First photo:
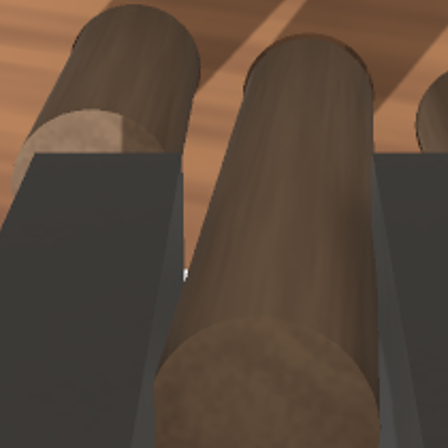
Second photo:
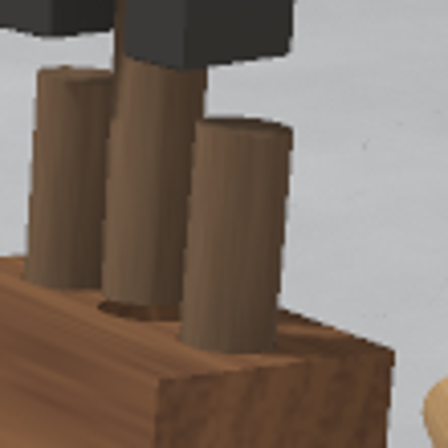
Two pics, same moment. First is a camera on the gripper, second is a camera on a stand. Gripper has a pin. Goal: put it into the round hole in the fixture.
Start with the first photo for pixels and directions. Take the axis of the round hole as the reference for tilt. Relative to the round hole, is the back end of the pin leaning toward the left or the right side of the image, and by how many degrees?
Toward the left side, 4 degrees
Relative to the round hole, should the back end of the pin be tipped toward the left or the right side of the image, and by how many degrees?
Toward the right side, 4 degrees
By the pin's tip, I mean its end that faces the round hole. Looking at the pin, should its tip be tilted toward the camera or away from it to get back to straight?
toward
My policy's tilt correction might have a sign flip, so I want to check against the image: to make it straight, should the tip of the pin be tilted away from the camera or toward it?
The tip should be tilted toward the camera.
